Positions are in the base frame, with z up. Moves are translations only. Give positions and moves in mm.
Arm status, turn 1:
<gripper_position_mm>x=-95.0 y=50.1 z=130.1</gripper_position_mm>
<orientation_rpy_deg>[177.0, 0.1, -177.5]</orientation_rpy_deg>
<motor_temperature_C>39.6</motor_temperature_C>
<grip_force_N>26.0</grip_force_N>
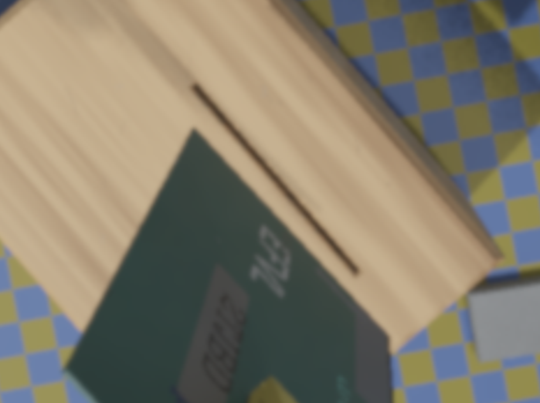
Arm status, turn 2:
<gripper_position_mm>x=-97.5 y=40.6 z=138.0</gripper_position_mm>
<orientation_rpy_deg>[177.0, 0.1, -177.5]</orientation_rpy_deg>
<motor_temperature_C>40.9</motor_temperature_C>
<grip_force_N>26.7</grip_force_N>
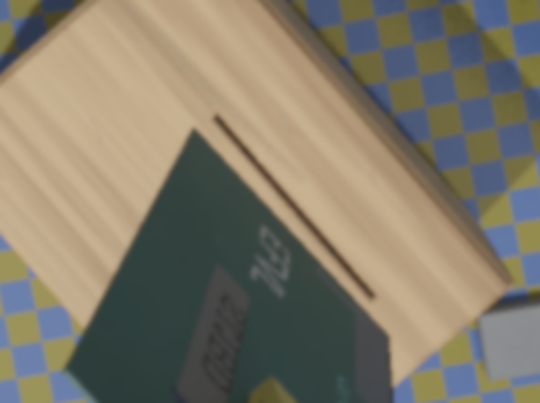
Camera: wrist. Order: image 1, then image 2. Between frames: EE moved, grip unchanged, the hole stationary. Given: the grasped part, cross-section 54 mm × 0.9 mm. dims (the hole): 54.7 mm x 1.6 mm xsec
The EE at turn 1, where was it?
x=-95.0 y=50.1 z=130.1
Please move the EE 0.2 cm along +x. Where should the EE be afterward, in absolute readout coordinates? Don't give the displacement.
x=-95.5 y=40.6 z=138.0
